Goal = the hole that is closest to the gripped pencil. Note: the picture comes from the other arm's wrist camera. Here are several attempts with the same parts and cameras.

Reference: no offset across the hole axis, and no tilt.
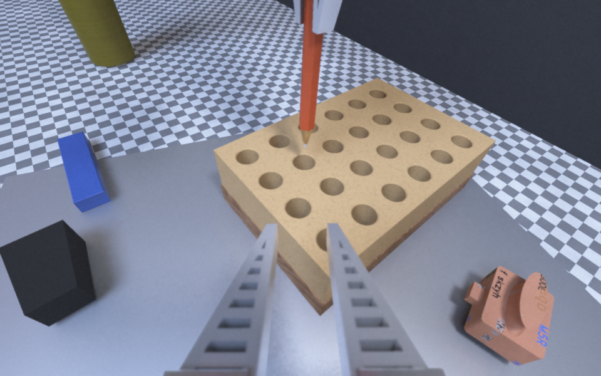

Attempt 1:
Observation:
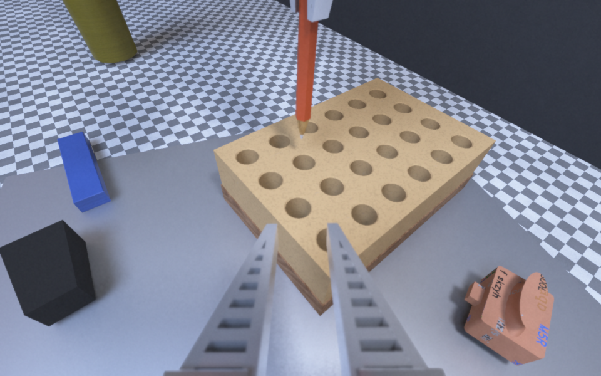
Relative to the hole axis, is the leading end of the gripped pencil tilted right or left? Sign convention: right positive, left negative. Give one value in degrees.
0

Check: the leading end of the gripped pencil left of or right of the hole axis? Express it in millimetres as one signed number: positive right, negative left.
-2.9

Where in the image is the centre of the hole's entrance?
(304, 161)

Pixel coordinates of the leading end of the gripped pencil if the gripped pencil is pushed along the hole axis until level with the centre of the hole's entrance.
(300, 156)

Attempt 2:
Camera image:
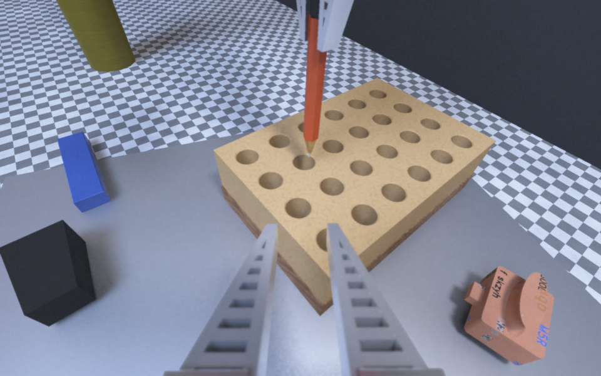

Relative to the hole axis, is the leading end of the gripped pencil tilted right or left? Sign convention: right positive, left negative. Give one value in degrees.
+1

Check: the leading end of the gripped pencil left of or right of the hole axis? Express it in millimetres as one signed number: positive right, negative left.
+3.4

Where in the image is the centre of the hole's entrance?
(304, 161)

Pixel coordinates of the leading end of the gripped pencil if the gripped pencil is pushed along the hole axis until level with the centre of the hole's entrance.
(308, 164)

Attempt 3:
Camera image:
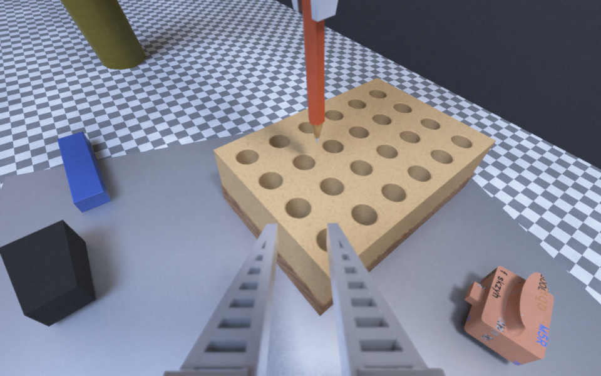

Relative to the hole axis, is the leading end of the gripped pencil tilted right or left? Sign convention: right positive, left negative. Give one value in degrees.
+6

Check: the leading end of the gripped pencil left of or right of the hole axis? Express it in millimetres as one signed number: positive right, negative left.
+8.1

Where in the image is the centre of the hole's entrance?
(304, 161)

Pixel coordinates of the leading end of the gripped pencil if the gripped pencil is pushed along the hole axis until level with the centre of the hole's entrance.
(314, 166)

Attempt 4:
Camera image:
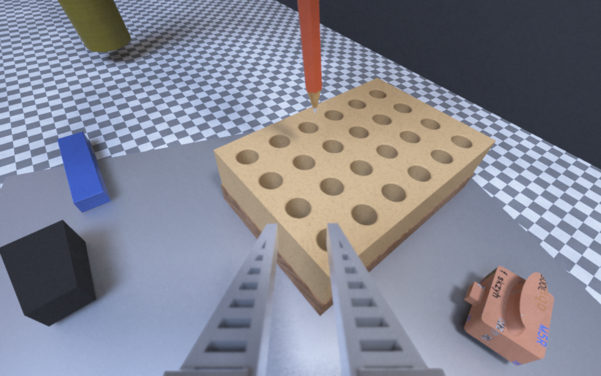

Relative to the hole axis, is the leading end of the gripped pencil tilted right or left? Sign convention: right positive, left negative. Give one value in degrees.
+7

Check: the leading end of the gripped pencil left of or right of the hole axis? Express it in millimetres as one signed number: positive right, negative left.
+5.0

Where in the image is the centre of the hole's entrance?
(304, 161)

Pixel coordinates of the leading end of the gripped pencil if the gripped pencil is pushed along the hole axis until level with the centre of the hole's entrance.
(311, 158)

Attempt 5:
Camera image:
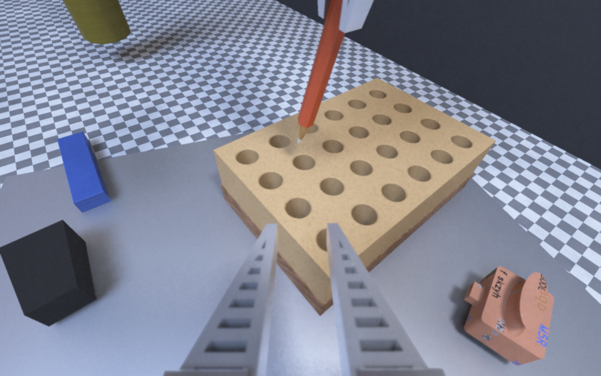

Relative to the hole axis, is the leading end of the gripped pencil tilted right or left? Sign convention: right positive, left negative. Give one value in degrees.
-11

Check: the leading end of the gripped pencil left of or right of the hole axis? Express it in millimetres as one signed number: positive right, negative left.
-4.7

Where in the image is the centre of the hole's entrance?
(304, 161)

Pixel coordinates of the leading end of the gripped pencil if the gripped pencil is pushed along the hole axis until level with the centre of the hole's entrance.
(297, 165)
